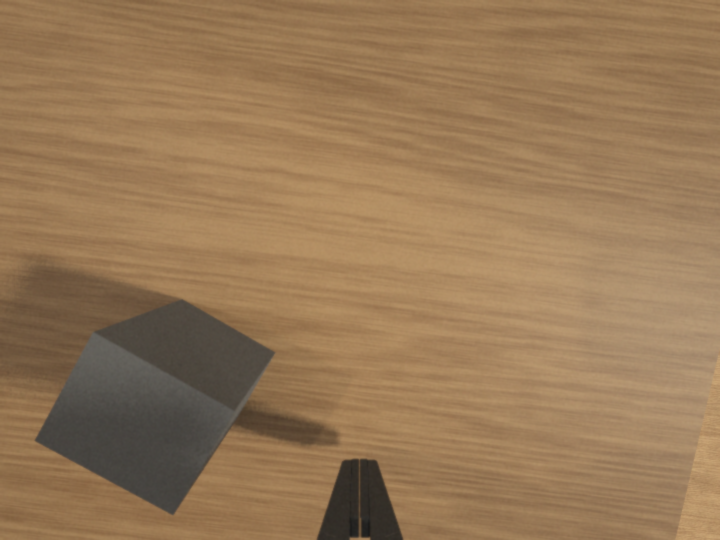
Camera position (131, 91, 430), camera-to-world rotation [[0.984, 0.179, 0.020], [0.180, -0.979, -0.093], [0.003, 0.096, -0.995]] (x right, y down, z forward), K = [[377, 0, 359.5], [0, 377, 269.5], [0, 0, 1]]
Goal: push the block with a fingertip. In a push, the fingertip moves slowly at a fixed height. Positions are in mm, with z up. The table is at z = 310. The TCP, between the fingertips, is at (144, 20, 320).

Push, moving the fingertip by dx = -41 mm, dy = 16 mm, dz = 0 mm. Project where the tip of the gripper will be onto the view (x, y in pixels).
(237, 394)

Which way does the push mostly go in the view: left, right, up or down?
left

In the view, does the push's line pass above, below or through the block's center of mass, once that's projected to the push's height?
Through it

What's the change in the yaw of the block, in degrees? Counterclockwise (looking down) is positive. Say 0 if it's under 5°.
0
